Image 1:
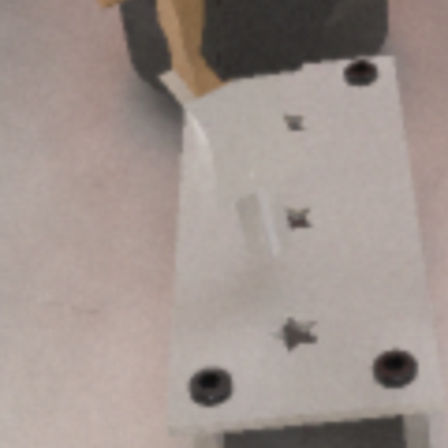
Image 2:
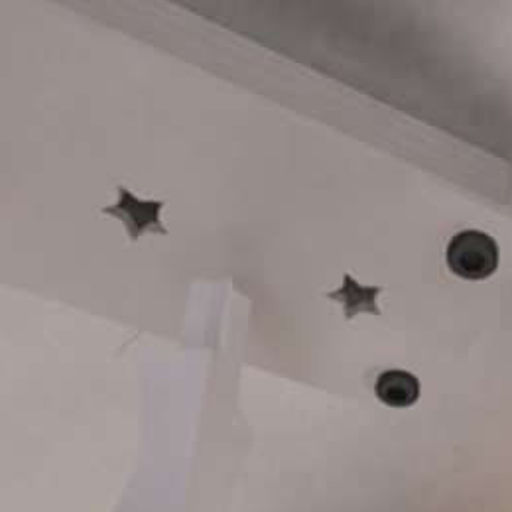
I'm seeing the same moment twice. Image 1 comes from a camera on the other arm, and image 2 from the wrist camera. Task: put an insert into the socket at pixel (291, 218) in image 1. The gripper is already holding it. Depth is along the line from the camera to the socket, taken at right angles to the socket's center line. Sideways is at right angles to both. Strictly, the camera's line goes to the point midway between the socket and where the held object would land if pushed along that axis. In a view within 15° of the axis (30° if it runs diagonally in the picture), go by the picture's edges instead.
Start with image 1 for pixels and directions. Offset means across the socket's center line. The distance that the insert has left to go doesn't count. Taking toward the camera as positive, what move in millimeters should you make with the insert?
-9.5 mm
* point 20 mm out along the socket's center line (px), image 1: [274, 101]
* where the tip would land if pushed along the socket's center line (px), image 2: [229, 270]
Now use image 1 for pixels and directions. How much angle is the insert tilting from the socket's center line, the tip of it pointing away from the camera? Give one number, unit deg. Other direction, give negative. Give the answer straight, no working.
8
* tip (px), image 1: [270, 244]
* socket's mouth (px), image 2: [136, 215]
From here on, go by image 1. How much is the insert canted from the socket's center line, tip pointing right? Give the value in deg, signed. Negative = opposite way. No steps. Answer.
4
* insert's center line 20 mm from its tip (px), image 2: [191, 453]
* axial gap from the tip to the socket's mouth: 3.9 mm
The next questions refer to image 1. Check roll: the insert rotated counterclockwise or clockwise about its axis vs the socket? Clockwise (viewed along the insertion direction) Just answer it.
counterclockwise
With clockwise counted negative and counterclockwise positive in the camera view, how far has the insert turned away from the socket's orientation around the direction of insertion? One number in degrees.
+27°
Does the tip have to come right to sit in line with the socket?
yes
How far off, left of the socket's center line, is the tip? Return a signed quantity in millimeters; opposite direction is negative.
3.4
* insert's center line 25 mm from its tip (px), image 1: [235, 109]
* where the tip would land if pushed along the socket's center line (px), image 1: [273, 266]
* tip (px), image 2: [219, 293]
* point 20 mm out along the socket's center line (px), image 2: [57, 351]
